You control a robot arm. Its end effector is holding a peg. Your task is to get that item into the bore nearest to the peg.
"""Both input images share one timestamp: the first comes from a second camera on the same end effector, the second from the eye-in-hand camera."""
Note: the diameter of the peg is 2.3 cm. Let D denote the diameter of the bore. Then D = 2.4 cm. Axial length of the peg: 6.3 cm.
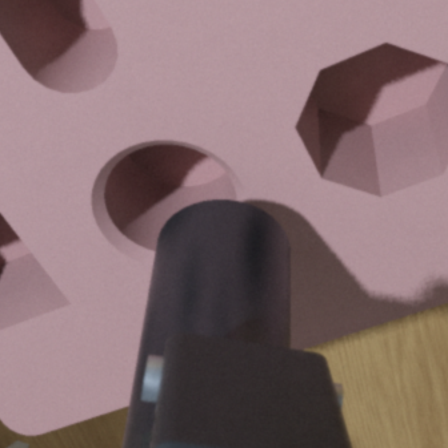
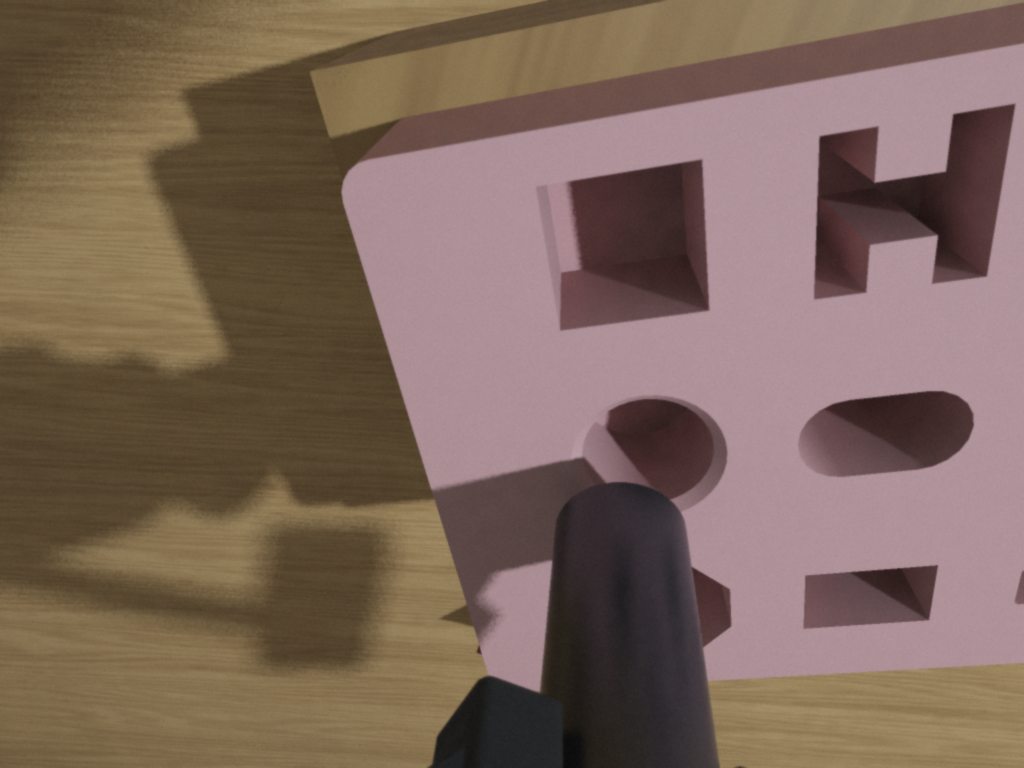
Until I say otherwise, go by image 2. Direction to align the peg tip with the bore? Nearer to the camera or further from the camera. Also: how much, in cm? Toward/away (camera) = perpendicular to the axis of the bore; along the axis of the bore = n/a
nearer, 0.80 cm
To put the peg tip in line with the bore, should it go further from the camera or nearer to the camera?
nearer
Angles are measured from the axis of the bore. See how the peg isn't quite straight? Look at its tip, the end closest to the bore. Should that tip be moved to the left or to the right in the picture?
Left
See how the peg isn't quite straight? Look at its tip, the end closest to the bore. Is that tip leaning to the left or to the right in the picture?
Right
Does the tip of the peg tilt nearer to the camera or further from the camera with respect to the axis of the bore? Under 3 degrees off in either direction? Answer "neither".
neither
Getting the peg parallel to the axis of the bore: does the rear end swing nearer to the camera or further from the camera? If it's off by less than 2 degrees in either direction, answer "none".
none
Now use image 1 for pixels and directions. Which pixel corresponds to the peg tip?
(223, 252)
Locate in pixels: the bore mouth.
(169, 207)
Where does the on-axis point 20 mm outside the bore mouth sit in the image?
(157, 278)
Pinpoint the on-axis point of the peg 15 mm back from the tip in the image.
(218, 313)
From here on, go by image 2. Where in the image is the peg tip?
(620, 533)
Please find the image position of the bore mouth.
(648, 460)
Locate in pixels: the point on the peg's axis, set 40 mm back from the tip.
(624, 745)
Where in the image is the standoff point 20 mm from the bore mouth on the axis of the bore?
(660, 537)
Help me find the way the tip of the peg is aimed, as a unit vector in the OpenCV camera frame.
[0.12, -0.50, 0.86]
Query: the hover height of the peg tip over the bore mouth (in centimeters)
0.97 cm
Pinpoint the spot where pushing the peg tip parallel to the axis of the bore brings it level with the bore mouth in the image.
(616, 497)
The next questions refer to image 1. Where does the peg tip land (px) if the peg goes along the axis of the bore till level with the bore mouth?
(226, 219)
